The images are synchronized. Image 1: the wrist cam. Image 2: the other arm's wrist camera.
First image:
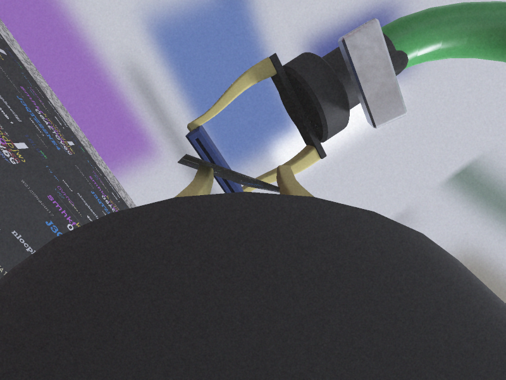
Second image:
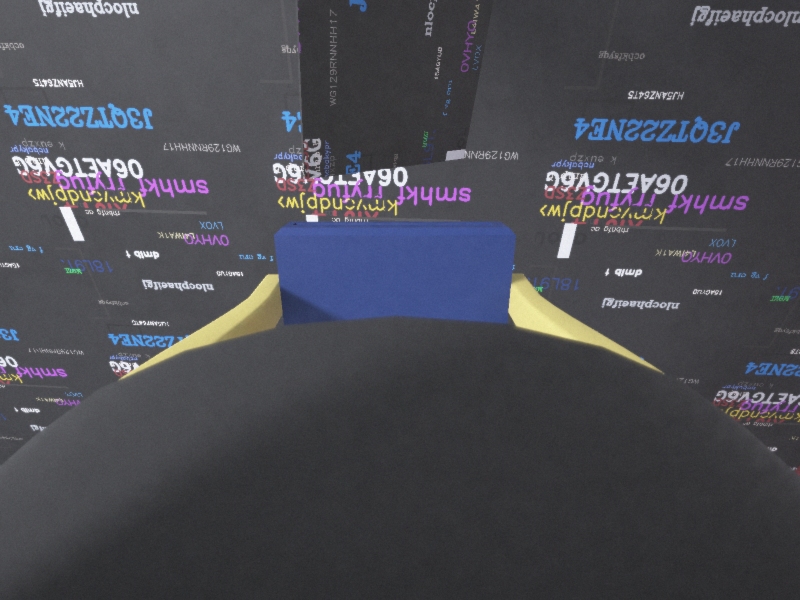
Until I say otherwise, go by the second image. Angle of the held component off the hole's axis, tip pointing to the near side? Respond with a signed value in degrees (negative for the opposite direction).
-15
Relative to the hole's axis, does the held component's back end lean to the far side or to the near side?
Near side
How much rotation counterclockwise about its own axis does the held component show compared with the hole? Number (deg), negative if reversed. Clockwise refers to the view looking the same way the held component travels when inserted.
37
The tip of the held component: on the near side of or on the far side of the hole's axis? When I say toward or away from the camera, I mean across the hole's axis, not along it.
Far side
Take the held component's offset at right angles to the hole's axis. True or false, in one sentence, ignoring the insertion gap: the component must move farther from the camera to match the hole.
False, it must not move farther from the camera.
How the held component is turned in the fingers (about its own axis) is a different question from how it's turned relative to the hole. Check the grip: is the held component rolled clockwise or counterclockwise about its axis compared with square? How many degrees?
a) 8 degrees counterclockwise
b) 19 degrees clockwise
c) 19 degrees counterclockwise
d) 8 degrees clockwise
b
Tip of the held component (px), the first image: (213, 174)
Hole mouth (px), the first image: (216, 168)
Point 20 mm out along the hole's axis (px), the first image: (216, 174)
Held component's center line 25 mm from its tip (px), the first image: (220, 175)
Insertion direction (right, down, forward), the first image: [-0.17, -0.29, 0.94]
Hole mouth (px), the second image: (393, 223)
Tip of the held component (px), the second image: (393, 167)
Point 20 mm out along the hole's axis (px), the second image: (392, 149)
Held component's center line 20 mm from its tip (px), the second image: (400, 88)
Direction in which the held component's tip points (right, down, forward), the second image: [-0.11, 0.81, 0.58]
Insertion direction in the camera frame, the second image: [0.00, 0.94, 0.35]
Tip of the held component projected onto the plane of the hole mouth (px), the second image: (393, 222)
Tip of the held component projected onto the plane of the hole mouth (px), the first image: (213, 170)
